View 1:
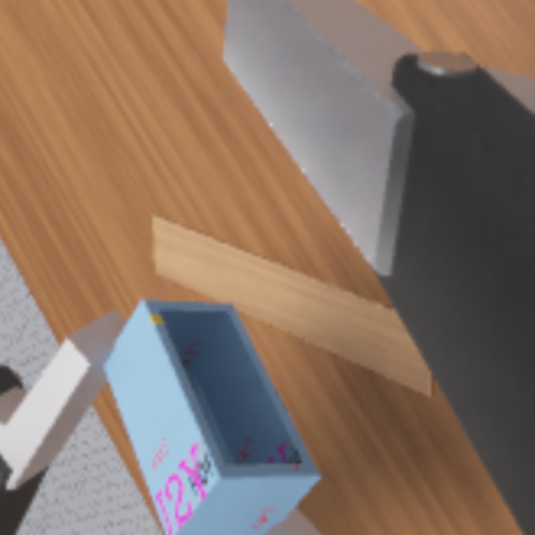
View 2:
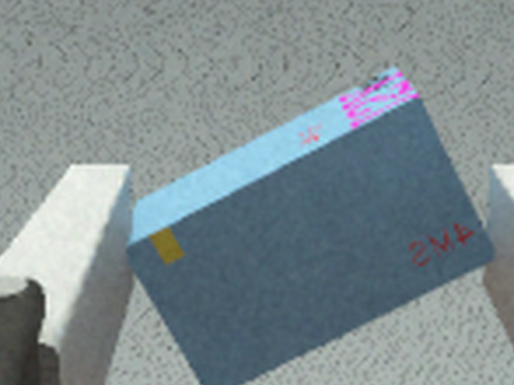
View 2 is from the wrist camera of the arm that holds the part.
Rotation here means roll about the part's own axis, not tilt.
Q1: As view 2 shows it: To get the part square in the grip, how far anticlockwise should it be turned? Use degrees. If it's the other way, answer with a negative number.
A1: -28
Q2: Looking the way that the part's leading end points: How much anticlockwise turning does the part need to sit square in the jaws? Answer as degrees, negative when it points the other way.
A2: -28
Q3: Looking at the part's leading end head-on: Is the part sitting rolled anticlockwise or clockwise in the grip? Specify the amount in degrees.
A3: Clockwise, 28°
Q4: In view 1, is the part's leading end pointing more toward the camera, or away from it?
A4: Toward
